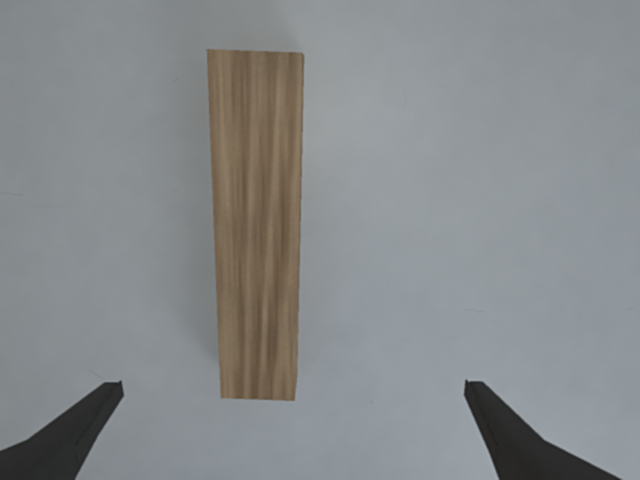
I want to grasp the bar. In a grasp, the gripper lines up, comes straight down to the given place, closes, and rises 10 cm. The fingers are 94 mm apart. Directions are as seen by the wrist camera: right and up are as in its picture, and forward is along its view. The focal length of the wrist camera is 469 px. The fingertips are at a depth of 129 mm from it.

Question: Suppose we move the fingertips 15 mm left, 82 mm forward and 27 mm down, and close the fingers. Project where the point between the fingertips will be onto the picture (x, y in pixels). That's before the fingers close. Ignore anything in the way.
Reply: (270, 390)

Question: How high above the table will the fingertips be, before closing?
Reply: 4 mm

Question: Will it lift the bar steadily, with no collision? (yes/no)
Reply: no

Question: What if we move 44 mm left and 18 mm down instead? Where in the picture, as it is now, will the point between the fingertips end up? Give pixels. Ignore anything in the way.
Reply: (131, 452)

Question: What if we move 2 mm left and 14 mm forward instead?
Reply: (289, 373)

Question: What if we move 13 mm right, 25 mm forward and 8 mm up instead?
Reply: (336, 340)

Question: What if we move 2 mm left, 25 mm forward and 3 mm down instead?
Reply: (290, 372)

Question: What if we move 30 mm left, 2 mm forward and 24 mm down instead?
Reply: (186, 472)
